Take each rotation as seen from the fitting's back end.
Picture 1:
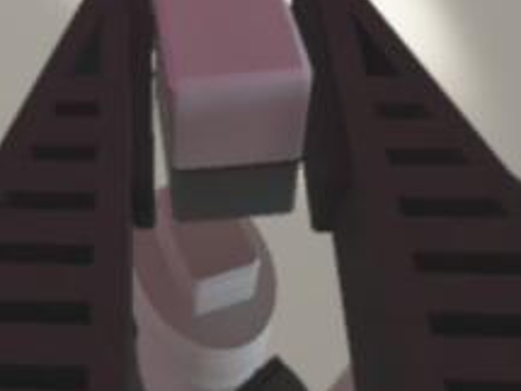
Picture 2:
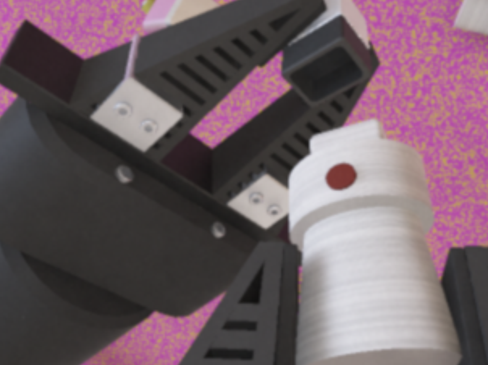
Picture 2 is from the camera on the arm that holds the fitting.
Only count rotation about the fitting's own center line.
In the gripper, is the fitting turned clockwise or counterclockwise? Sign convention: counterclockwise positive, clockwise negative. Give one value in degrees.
19
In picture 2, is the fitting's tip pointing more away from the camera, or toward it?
Away
